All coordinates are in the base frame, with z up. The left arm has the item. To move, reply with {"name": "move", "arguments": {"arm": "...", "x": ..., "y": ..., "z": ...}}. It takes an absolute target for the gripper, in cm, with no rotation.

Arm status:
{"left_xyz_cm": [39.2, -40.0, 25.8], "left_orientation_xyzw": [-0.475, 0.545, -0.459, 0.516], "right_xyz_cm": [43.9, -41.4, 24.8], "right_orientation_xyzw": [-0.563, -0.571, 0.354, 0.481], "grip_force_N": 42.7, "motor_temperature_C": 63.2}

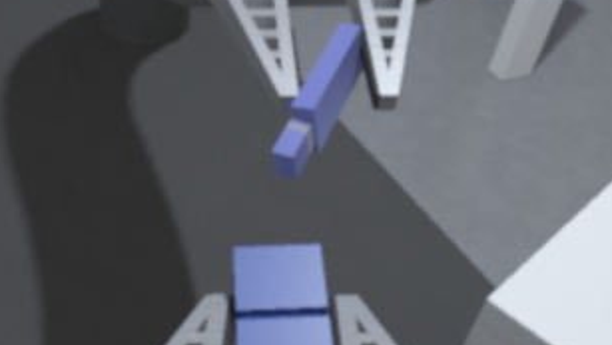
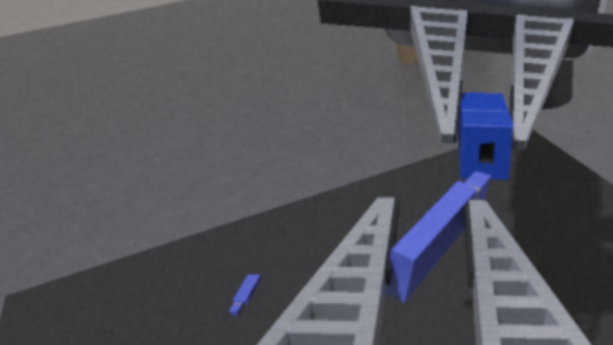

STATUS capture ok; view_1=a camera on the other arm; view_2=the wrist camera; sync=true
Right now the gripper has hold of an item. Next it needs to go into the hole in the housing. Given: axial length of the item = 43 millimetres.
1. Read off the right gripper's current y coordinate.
-41.4

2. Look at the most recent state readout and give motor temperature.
63.2 C
